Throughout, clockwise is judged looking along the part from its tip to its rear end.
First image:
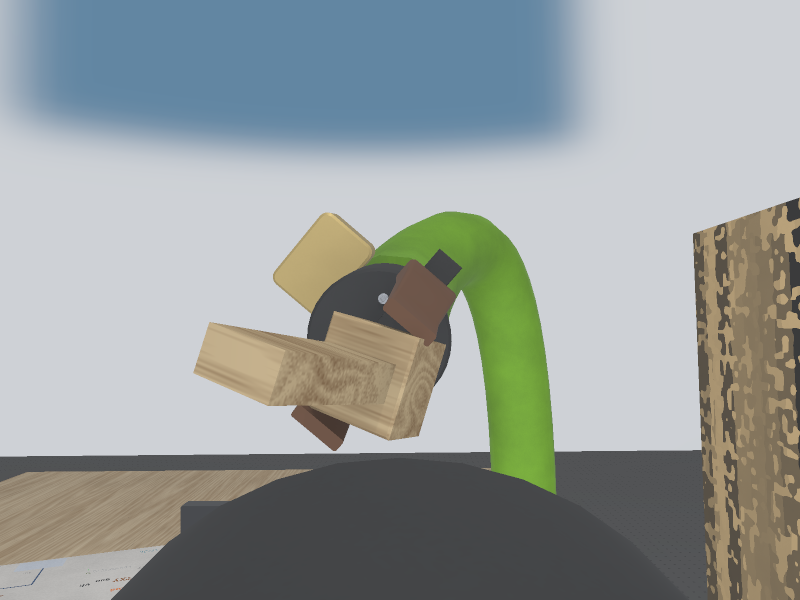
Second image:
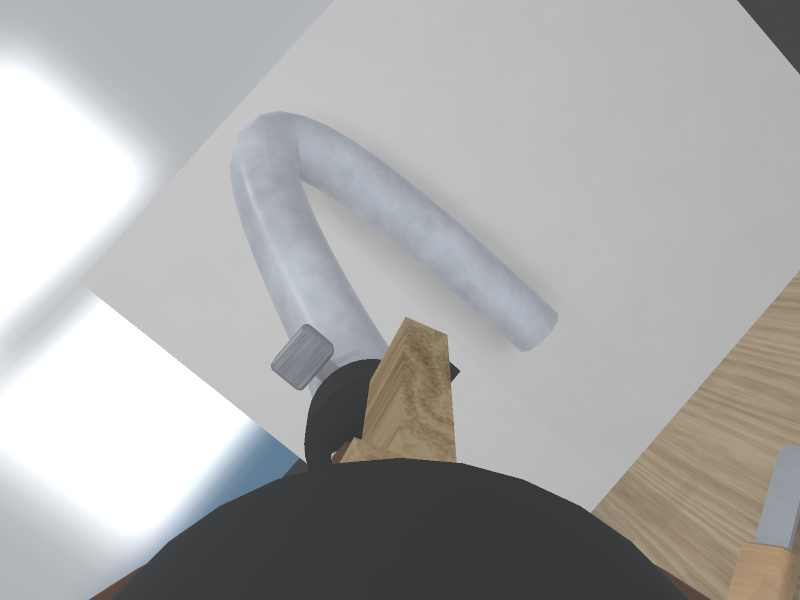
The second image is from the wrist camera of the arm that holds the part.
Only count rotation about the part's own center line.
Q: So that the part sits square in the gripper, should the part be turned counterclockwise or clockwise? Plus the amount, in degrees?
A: 25° clockwise
